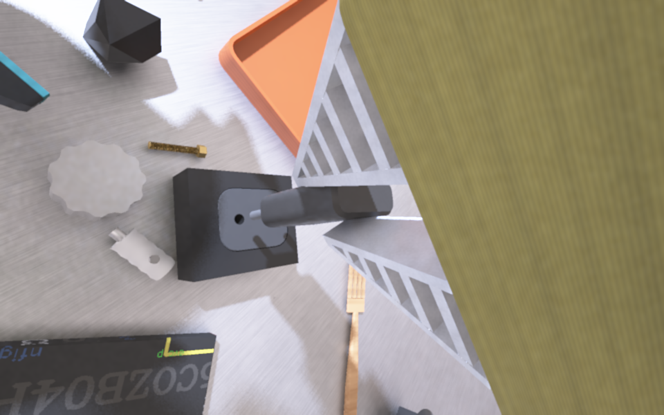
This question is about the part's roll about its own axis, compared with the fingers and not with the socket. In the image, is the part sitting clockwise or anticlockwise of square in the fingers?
clockwise
